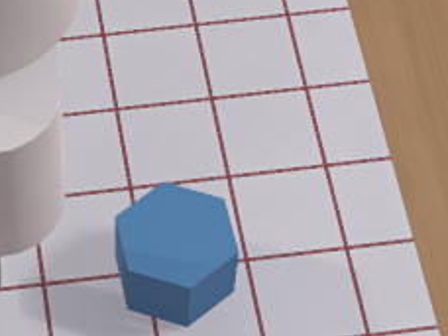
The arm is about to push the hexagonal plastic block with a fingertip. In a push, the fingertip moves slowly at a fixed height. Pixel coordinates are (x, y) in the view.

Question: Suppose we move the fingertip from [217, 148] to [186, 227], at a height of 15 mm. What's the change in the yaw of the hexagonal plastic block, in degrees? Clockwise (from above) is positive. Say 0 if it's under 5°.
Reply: 0
